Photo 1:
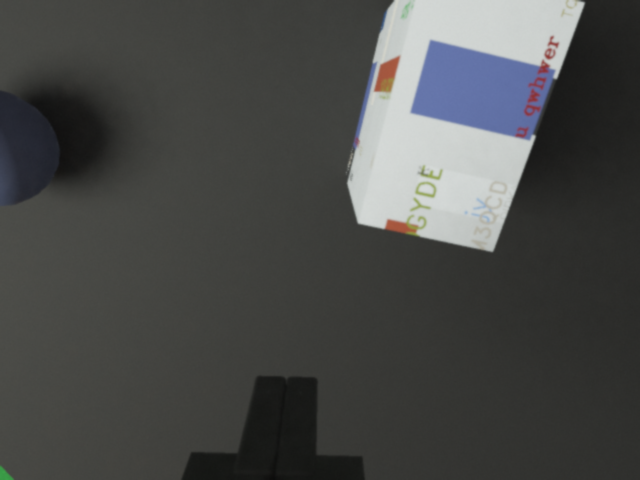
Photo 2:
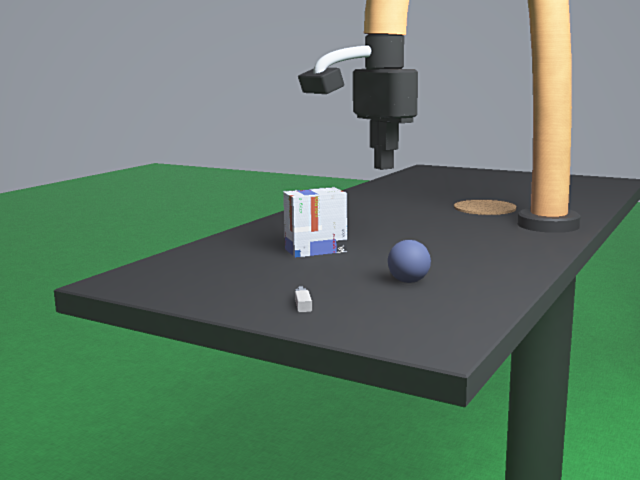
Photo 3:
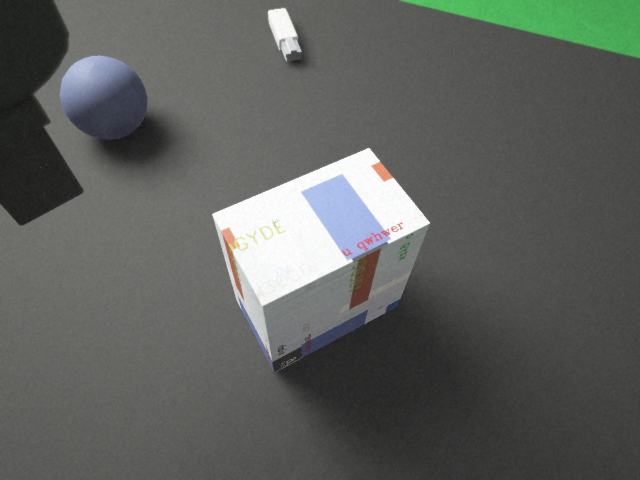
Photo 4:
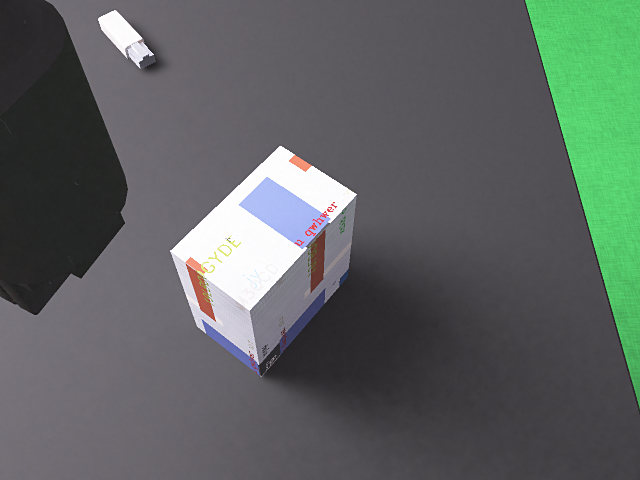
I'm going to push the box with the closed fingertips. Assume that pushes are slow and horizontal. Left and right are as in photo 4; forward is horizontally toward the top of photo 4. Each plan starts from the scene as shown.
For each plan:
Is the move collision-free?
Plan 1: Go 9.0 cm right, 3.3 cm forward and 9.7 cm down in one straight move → No.
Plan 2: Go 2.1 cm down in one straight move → Yes.
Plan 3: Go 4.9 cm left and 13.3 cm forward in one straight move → Yes.
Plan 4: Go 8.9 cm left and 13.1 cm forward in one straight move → Yes.
